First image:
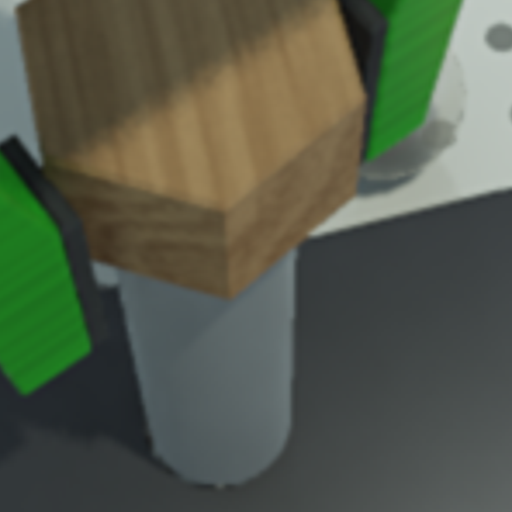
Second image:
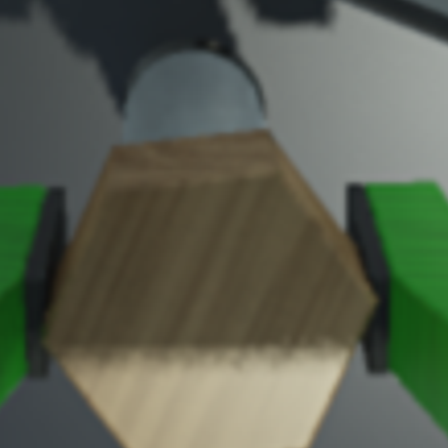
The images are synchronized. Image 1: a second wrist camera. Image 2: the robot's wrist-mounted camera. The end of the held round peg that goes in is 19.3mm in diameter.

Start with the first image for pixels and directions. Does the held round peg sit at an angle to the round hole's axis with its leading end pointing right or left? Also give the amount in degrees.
3° left

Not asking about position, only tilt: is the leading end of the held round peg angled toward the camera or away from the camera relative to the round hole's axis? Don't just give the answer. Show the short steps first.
If it were straight, the held round peg would be seen about 15° from end-on
It's seen about 20° from end-on
Its back end leans 20 - 15 = 5° away from the camera, so its leading end points toward the camera
=> toward
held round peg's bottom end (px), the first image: (219, 417)
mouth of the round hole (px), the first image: (216, 415)
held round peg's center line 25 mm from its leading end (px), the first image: (213, 344)
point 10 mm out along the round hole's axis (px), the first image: (211, 395)
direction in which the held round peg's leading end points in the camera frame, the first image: [0.00, 0.47, 0.88]
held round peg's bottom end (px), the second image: (193, 119)
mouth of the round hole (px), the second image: (193, 108)
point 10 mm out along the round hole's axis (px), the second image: (189, 128)
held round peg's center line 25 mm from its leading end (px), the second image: (196, 161)
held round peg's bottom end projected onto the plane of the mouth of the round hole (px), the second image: (193, 115)
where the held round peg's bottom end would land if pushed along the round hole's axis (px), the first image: (220, 420)
